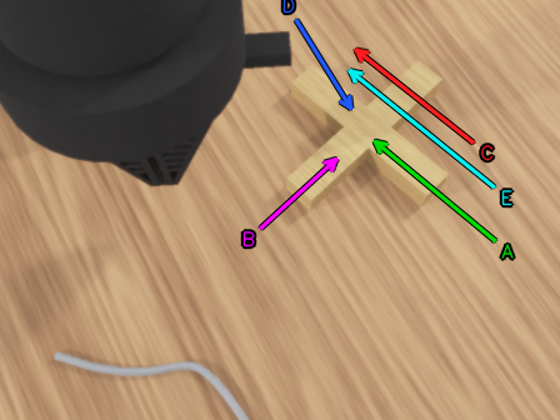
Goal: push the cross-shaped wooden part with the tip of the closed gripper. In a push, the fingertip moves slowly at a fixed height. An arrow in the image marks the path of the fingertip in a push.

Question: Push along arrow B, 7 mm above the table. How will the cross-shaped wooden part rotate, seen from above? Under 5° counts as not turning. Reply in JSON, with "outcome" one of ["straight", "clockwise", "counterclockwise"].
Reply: {"outcome": "straight"}
